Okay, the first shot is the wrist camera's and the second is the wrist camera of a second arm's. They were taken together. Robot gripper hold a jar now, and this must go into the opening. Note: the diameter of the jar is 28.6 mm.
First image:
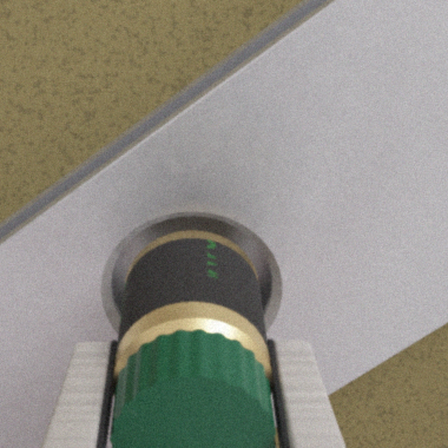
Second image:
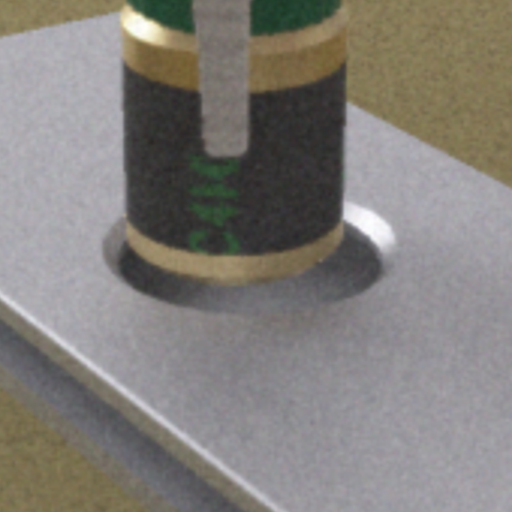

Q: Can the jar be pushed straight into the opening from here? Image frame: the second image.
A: Yes. It's lined up and straight, so slide it straight in.

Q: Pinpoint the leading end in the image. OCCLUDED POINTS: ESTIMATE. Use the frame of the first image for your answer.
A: [191, 284]

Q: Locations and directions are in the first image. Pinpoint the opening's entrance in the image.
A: [191, 292]

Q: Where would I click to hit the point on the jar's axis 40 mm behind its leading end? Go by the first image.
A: [193, 416]

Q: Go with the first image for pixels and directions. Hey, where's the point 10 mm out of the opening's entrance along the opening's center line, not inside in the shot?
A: [191, 320]

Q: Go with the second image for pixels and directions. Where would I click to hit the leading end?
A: [234, 244]

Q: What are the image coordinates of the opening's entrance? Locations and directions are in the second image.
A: [250, 245]

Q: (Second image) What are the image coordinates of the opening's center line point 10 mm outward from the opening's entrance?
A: [251, 177]

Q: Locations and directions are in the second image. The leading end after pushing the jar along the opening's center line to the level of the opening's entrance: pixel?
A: [234, 245]

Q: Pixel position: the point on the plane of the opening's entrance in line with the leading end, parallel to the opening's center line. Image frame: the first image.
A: [191, 283]
